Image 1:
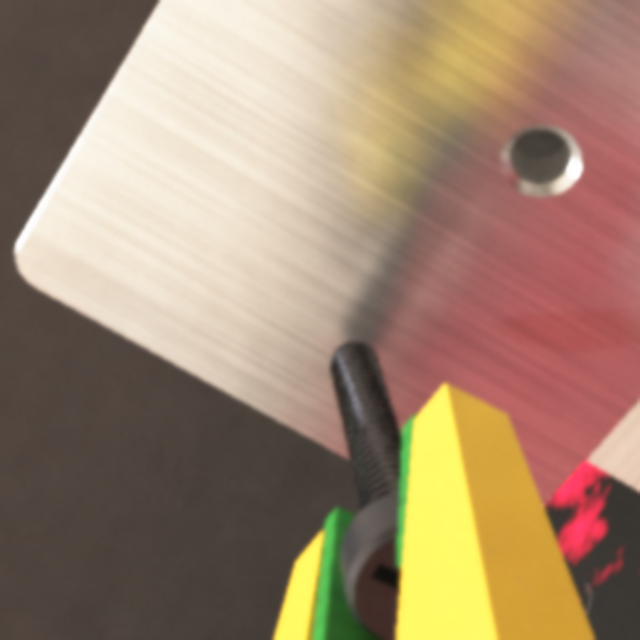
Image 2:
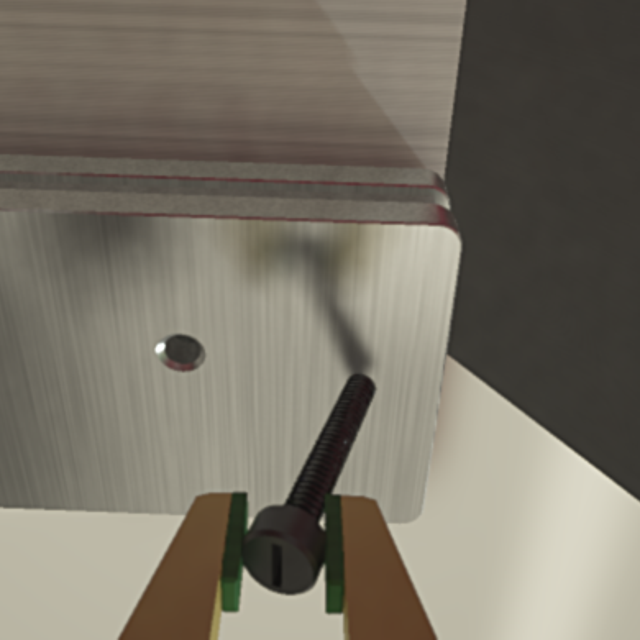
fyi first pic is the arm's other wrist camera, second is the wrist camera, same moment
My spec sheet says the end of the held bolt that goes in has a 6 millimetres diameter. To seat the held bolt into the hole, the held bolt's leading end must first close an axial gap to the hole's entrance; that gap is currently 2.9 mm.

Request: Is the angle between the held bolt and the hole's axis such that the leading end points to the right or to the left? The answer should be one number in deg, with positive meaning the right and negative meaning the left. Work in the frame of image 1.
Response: -13

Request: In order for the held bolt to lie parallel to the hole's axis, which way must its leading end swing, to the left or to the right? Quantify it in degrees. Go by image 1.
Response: right, 13°

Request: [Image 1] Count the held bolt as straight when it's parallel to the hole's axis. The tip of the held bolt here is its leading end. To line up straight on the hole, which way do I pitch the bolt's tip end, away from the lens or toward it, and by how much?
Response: Toward the lens, 13°

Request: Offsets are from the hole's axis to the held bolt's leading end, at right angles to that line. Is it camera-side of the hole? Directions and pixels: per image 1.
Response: No.

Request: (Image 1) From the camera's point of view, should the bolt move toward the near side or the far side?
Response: Toward the near side.

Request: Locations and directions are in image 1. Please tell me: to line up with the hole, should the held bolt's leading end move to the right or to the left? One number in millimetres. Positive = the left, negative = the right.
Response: -19.5

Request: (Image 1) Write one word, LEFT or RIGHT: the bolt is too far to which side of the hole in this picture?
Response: LEFT
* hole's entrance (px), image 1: [540, 161]
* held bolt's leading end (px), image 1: [353, 362]
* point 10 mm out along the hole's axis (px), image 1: [543, 204]
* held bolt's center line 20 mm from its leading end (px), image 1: [375, 445]
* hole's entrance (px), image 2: [181, 353]
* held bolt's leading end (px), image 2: [361, 386]
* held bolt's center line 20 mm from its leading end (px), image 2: [329, 453]
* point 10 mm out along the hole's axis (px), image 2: [170, 388]
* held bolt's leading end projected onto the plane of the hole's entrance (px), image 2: [361, 375]
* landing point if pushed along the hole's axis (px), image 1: [356, 347]
